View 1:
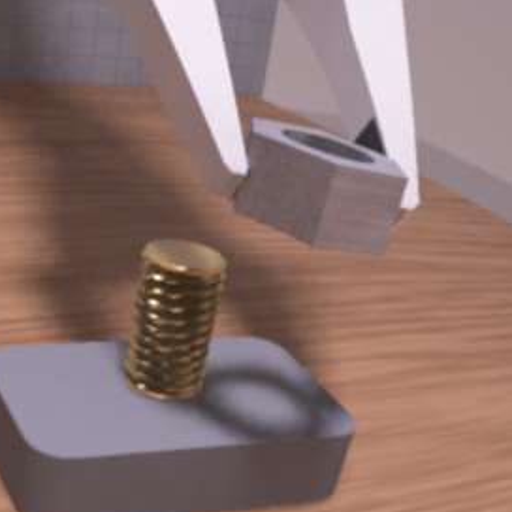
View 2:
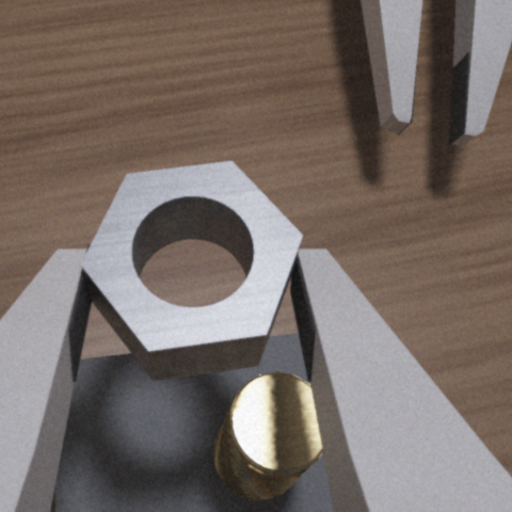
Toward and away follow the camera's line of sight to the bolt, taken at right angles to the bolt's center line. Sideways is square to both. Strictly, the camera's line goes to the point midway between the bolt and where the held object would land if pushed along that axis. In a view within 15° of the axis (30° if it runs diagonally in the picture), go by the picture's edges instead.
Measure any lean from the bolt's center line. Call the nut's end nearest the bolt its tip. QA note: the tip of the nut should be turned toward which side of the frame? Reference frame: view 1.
Right
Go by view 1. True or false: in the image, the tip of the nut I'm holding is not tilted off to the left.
False
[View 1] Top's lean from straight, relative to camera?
2° away from the camera.
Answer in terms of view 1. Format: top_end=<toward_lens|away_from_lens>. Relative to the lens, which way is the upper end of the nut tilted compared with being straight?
top_end=away_from_lens
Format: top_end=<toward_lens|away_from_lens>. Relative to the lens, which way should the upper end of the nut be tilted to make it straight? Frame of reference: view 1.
top_end=toward_lens
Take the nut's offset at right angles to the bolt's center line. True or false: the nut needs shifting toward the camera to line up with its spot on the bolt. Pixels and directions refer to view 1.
False
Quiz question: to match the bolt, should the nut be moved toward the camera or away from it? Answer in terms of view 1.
Away from it
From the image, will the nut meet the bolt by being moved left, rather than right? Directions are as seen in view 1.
Yes
